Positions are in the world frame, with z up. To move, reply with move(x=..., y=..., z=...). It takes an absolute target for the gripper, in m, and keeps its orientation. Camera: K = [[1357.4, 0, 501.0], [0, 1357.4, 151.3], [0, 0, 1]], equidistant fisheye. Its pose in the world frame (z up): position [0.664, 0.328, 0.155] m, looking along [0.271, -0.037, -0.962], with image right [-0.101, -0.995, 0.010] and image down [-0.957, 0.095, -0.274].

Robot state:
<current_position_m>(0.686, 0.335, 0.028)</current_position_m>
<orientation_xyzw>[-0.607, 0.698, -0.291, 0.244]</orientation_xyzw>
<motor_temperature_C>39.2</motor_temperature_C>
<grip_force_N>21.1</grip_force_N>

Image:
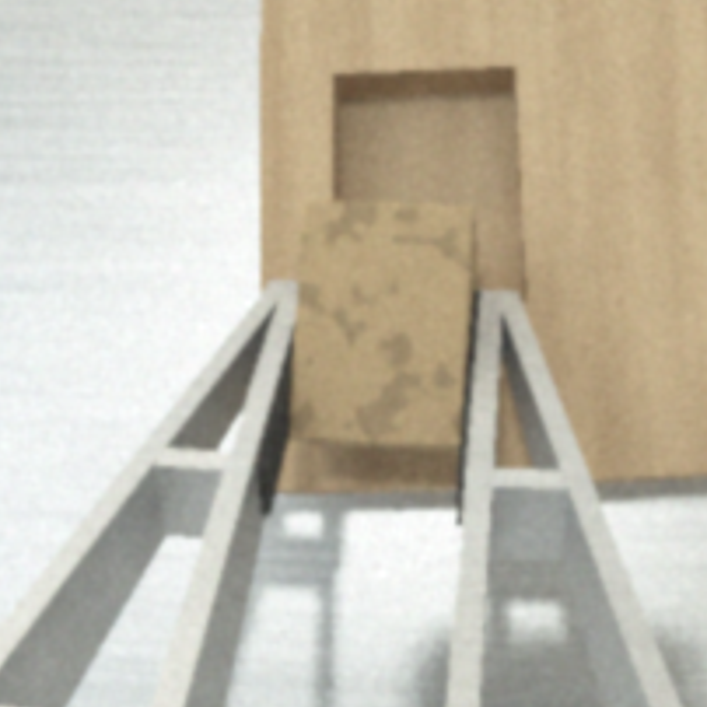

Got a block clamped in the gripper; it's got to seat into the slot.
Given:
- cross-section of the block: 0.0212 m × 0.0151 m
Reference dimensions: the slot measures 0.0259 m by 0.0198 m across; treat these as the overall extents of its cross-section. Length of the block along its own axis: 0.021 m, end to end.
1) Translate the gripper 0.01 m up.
move(x=0.686, y=0.335, z=0.038)
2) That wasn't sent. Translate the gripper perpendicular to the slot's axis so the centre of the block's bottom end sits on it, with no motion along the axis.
move(x=0.703, y=0.331, z=0.028)
